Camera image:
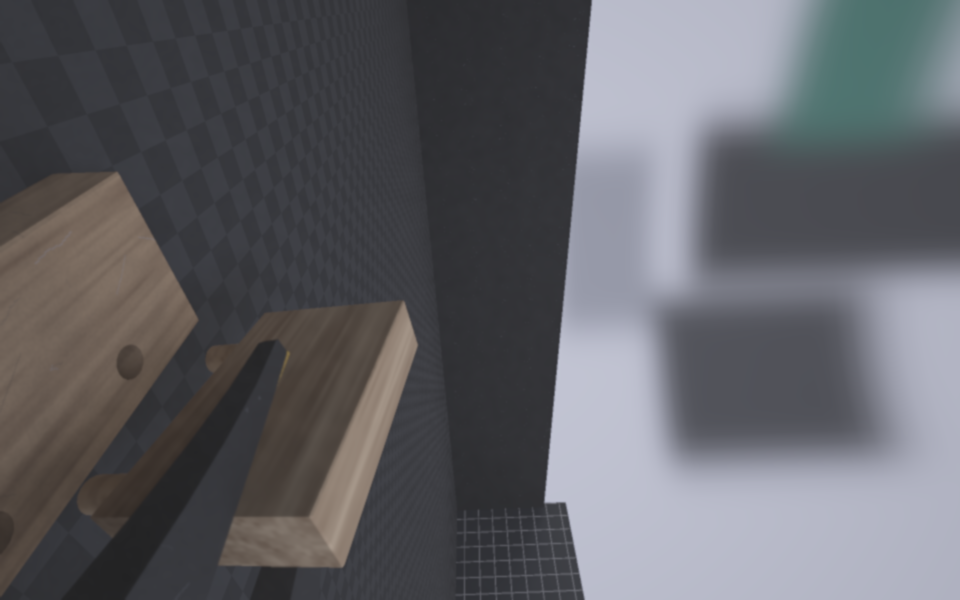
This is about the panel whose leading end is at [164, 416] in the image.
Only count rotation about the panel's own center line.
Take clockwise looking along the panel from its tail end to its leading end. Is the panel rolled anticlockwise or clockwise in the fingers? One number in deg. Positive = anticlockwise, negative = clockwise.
-11

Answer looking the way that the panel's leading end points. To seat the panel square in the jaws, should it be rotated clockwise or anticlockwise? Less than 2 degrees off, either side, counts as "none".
Anticlockwise

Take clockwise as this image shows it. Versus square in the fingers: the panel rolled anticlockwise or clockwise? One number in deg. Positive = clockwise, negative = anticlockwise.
11
